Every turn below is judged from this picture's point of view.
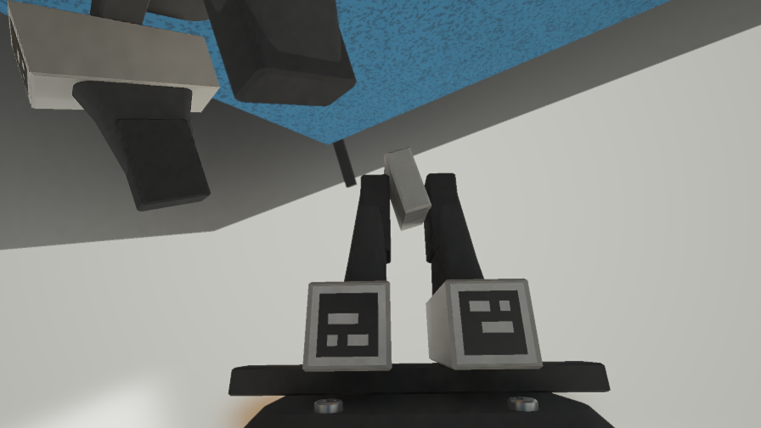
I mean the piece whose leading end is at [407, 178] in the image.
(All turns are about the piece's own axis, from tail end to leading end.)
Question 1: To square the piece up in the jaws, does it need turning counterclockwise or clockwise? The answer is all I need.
Clockwise
